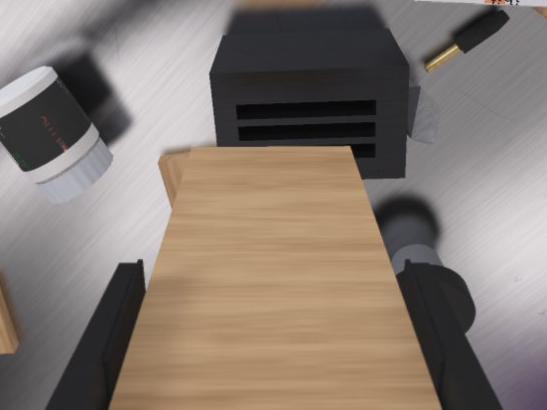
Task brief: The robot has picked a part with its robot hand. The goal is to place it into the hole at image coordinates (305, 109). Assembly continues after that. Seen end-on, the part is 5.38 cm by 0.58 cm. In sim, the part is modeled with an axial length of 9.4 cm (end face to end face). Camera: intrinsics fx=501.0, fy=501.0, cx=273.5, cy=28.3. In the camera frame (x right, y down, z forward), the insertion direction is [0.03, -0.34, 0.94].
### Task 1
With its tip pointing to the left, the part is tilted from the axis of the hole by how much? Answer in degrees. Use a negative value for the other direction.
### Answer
2
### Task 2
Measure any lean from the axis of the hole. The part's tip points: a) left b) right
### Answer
a
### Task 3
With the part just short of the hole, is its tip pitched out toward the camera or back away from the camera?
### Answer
Back away from the camera
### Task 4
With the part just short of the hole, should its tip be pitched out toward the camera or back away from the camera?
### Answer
Out toward the camera
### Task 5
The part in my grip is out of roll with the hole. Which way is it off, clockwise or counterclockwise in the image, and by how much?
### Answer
Clockwise, by 3°.
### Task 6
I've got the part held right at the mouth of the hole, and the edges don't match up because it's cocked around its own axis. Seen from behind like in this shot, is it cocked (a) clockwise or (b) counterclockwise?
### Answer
a
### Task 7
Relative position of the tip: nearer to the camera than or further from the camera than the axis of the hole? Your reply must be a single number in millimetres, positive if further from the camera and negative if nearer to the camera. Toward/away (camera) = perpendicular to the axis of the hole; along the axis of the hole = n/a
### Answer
2
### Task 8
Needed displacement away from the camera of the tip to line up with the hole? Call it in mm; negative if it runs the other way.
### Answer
-2
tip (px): (271, 154)
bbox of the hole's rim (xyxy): [235, 99, 376, 119]
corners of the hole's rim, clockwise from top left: (235, 104), (376, 99), (376, 115), (237, 119)
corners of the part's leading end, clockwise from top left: (191, 146), (349, 145), (349, 161), (192, 162)
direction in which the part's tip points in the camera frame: [-0.01, -0.23, 0.97]
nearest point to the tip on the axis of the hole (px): (308, 150)
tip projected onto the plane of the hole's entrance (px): (273, 113)
